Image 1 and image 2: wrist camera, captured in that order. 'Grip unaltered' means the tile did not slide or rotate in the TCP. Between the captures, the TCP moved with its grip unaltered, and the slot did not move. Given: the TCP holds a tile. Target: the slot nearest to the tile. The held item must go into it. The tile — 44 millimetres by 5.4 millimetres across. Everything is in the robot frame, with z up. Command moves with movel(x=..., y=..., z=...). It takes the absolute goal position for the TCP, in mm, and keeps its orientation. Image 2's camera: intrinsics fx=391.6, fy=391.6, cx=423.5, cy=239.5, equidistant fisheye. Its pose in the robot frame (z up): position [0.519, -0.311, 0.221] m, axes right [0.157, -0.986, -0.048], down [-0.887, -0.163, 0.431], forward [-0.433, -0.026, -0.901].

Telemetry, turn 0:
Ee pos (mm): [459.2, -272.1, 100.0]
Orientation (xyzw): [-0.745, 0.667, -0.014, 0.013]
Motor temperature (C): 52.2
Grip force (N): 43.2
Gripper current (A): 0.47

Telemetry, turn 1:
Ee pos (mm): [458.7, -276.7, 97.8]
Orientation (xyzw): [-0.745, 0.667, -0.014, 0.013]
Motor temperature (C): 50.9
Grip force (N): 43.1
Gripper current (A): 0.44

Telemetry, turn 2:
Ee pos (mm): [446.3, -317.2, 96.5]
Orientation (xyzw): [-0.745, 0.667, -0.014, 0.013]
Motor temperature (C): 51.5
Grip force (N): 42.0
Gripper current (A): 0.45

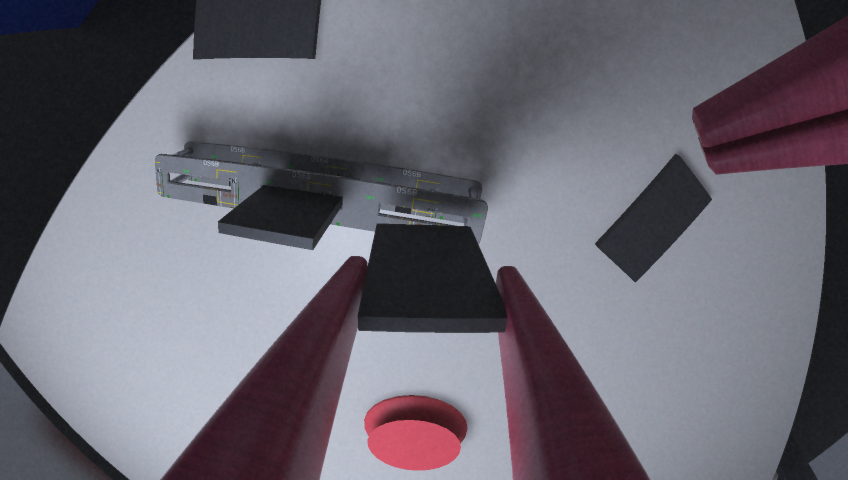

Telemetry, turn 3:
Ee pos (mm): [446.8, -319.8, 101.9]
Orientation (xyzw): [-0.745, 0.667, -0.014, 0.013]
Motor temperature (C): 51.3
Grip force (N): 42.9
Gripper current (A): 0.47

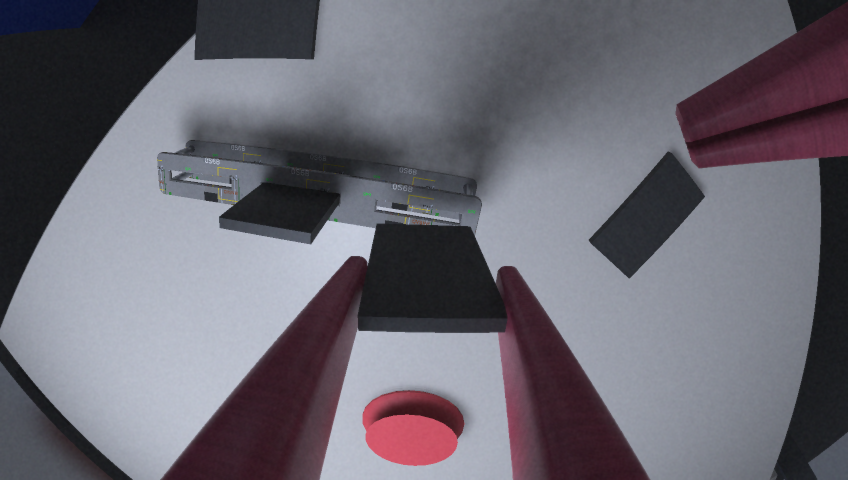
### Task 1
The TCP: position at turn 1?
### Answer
[458.7, -276.7, 97.8]
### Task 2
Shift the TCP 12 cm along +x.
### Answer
movel(x=566.8, y=-319.8, z=101.9)
